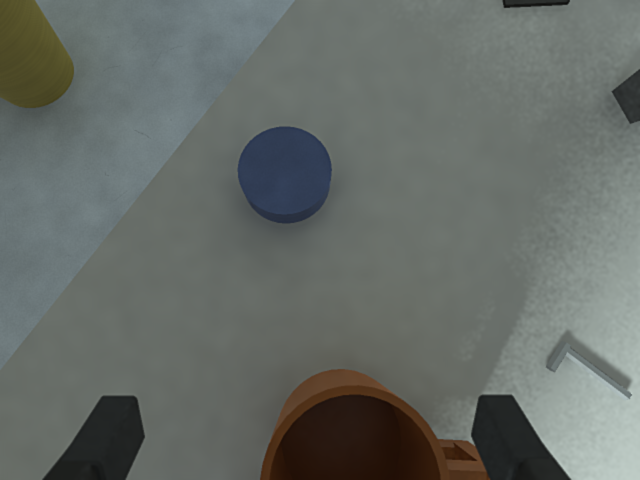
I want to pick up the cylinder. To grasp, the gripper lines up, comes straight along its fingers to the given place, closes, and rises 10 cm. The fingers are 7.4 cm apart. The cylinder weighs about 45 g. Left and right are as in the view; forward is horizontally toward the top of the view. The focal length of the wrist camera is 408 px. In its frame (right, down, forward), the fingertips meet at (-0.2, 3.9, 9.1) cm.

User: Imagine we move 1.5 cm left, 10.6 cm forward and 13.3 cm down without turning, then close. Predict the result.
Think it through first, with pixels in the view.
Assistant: Open fingertips: (224, 180) and (347, 182)
Their height above the table: 1.8 cm
Way in: clear.
The fingers overlap it by 0.6 cm from their tips.
Width at the pads: 5.4 cm
Once gripped, the pads press on it about 10° from head-on.
Weight: about 45 g
Center of mass: (285, 175)
The pads can hold that.
Answer: It's held firmly, and lifts cleanly.
